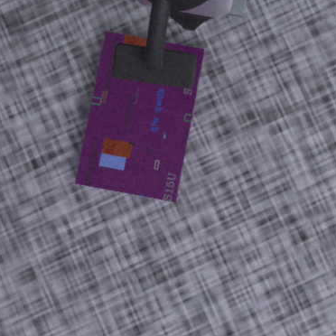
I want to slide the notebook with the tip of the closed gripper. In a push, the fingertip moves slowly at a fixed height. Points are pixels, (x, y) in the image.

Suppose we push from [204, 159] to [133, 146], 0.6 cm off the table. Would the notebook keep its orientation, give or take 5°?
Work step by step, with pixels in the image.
In the image, it goes mostly left.
The center of mass is at [140, 116].
The push's line passes below the center of mass.
Pushing left, below the center of mass, turns it clockwise.
Answer: No
